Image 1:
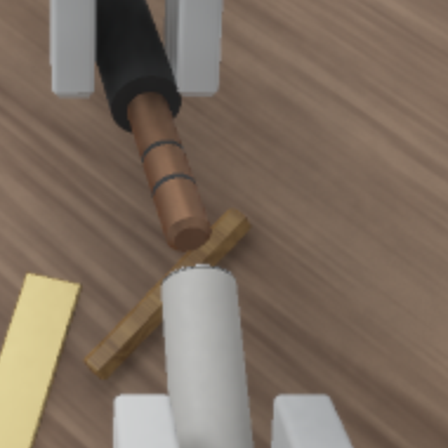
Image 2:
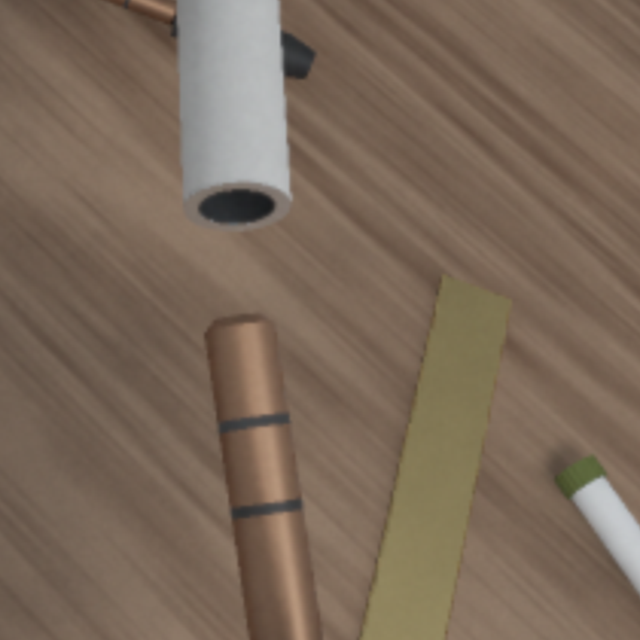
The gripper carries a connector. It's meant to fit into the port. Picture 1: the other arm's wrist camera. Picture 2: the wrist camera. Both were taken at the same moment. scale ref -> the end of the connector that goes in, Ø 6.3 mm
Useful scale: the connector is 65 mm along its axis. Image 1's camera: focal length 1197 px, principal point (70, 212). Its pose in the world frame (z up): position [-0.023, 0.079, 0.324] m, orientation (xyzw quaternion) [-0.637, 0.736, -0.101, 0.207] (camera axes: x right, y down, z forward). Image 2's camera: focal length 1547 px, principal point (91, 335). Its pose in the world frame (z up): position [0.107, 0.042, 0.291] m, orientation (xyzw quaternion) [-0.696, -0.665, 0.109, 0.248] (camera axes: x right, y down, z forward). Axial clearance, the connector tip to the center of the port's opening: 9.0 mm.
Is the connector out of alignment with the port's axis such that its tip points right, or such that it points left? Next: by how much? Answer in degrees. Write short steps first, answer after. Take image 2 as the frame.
Tip at (237, 317)
20 mm back along its center line: (271, 543)
If it were straight, that would be at (248, 537)
The difference has a component of 23.8 px right
At about 11.76 px/mm, that's 23.8 / 11.76 = 2.0 mm
Its tail end leans asin(2.0 / 20) = 6° that way, so its tip points left
Final answer: Left, 6°
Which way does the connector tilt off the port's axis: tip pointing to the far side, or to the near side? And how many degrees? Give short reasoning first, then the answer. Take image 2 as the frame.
If it were straight, the connector would be seen about 67° from end-on
It's seen about 84° from end-on
Its tail end leans 84 - 67 = 17° to the far side, so its tip points to the near side
Final answer: Near side, 17°
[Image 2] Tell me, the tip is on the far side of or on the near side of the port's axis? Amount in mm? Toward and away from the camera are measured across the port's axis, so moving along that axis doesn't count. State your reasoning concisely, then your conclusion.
Image 2: tip at (237, 317), port at (237, 206)
Image 1: tip at (190, 239), port at (198, 284)
Let g be the gap along the axis, d the offset away from image 2's camera, and s the offset to the right in image 2
s ≈ -0.4 mm
In image 2 it looks 9.8 mm out along the axis: 0.89 g + 0.46 d = 9.8
In image 1 it looks 6.0 mm out along the axis: 0.88 g - 0.46 d + 0.11 s = 6.0
Solving: g = 9.0 mm, d = 4.0 mm
Final answer: Far side, 4.0 mm
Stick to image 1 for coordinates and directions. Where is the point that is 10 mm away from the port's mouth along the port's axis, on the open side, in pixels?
(192, 217)
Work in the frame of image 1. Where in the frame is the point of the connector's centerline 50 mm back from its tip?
(122, 33)
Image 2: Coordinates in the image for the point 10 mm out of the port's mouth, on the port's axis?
(241, 310)
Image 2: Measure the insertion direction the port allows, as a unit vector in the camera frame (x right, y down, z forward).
[-0.01, -0.92, 0.39]
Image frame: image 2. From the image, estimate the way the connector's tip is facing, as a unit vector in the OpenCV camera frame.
[-0.14, -0.98, 0.12]
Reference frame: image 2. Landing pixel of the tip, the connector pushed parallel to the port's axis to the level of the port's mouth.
(233, 227)
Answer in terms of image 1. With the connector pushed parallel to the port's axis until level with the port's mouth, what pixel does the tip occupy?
(195, 298)
